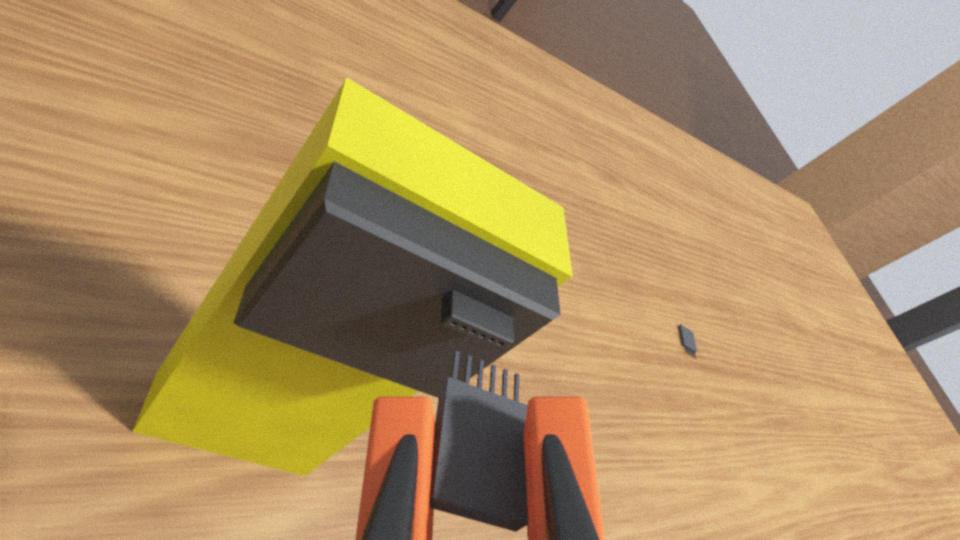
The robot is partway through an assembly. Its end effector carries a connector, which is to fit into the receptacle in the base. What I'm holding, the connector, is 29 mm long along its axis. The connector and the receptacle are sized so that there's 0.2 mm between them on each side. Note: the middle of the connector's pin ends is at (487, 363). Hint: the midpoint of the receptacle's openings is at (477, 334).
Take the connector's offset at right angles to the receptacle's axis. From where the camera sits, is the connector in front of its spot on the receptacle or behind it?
in front
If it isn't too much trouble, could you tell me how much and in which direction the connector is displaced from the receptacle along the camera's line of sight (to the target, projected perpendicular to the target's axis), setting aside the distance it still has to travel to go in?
12.2 mm toward the camera
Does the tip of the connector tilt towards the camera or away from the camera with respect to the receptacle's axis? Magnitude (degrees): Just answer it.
Away, 3 degrees
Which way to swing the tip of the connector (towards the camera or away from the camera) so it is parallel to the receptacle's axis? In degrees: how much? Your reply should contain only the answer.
Towards, 3 degrees
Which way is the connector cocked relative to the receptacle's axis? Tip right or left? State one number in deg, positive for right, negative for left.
4
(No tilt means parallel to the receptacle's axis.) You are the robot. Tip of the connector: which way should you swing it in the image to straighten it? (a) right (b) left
b
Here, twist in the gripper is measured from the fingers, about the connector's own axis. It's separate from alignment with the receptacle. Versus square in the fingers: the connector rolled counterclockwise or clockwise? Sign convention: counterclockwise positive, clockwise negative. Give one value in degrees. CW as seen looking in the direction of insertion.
-28
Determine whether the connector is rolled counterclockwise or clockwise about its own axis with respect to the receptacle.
Counterclockwise
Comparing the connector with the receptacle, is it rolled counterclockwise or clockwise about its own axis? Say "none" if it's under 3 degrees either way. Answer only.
Counterclockwise
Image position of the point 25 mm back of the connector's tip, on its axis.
(478, 494)
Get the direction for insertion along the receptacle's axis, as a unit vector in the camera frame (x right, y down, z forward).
[0.00, -0.75, 0.66]
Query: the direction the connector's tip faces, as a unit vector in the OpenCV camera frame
[0.07, -0.71, 0.70]
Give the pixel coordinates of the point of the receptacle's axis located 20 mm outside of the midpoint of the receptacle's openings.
(477, 417)
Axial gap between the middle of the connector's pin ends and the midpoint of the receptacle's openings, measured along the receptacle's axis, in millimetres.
15.2 mm
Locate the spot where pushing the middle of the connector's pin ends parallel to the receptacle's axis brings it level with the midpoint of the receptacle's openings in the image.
(486, 299)
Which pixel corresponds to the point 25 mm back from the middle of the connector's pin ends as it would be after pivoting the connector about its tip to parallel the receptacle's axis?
(488, 498)
